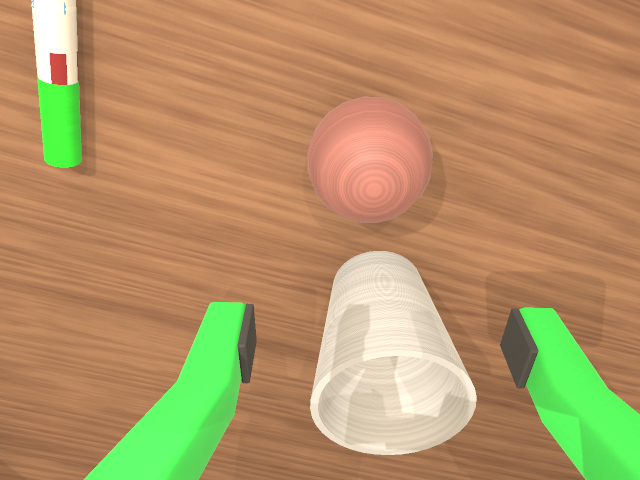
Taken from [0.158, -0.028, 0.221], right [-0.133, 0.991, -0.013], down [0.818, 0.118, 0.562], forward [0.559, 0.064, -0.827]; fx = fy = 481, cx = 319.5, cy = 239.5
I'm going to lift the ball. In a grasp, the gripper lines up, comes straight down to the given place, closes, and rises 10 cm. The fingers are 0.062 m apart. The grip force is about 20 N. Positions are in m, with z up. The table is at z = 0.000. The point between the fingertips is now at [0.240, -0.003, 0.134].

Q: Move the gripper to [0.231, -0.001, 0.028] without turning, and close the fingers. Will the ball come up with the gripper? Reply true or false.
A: true
